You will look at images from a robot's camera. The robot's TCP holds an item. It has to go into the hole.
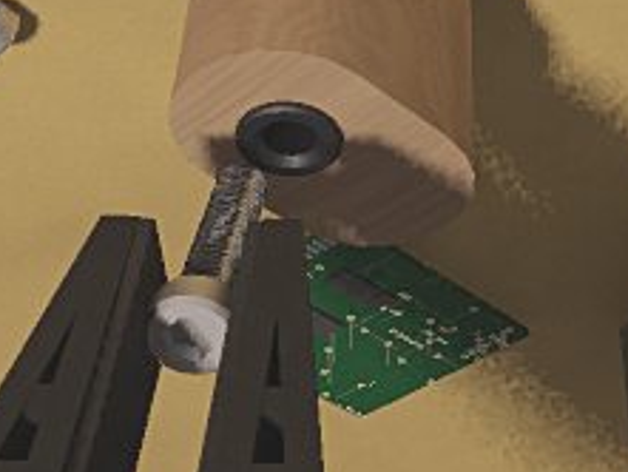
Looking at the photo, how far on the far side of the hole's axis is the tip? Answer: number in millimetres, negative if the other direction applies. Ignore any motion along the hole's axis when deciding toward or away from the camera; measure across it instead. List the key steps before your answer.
Tip at (242, 184), hole at (288, 145)
Gap along the axis ≈ 2.2 mm
Pushed straight in, it lands at (244, 170)
Its miss has a component of 29.9 px further from the camera
Scale that way ≈ 5.53 px/mm
Offset = 29.9 / 5.53 = 5.4 mm
Answer: 5.4
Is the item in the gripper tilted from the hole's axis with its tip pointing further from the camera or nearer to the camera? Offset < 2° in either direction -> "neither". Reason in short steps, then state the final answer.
If it were straight, the item would be seen about 51° from end-on
It's seen about 31° from end-on
Its back end leans 51 - 31 = 20° nearer to the camera, so its tip points further from the camera
Answer: Further
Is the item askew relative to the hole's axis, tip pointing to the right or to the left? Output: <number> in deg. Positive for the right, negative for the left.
5
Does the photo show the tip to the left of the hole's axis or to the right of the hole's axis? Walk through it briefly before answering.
Tip at (242, 184), hole at (288, 145)
Gap along the axis ≈ 2.2 mm
Pushed straight in, it lands at (244, 170)
Its miss has a component of 41.1 px to the left
Scale that way ≈ 8.8 px/mm
Offset = 41.1 / 8.8 = 4.7 mm
Answer: Left
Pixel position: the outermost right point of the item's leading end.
(267, 188)
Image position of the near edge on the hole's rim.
(291, 127)
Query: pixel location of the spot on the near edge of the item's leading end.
(245, 163)
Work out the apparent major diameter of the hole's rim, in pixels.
55
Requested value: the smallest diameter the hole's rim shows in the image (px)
35
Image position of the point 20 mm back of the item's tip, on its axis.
(210, 280)
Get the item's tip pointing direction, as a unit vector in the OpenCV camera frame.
[-0.03, -0.46, 0.89]
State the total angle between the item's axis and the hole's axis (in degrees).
22
